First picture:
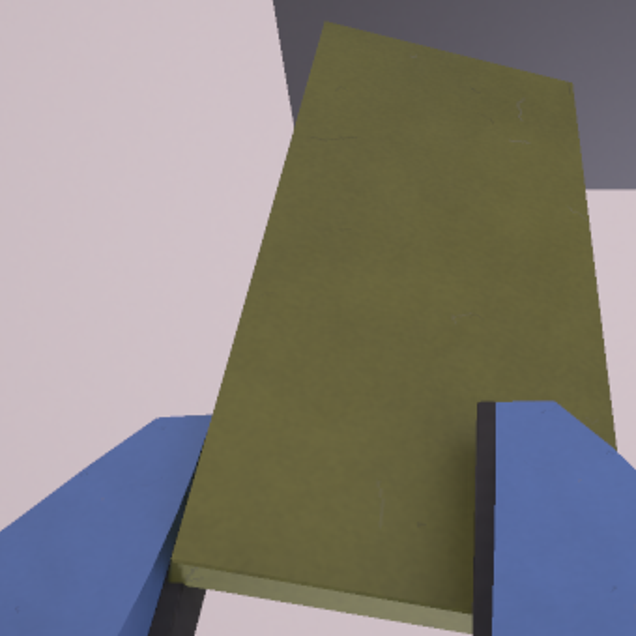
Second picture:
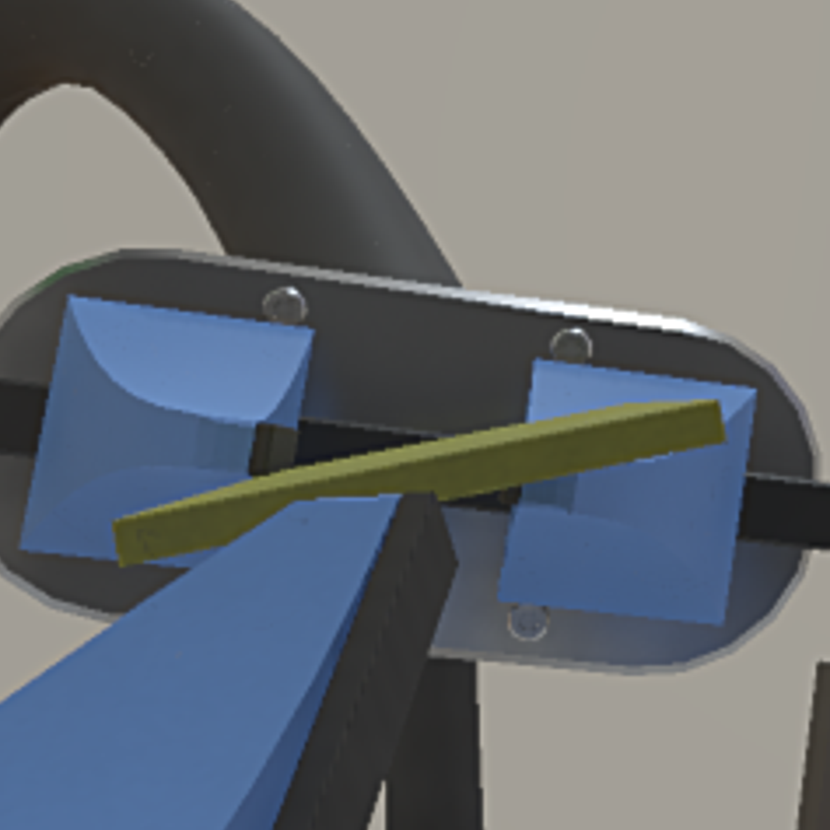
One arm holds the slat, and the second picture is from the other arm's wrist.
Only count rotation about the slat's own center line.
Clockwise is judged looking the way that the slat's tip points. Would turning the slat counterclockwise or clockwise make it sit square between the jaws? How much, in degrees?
Counterclockwise, 19.0°

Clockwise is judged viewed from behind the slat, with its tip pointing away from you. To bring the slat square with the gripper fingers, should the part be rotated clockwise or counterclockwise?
Counterclockwise

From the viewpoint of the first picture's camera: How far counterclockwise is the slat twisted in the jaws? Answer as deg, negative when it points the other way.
-19.0

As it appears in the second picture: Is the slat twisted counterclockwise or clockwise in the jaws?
Counterclockwise
